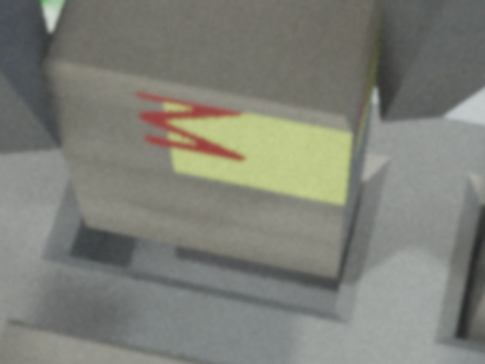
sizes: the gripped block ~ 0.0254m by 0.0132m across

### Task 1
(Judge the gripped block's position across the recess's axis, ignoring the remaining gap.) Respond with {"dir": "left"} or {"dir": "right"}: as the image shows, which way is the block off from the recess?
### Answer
{"dir": "right"}

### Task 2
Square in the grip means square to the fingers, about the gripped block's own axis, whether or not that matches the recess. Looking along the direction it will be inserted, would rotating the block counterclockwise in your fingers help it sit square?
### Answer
Yes

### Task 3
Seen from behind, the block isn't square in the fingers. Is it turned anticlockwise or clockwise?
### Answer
clockwise

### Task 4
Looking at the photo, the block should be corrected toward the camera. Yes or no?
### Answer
No
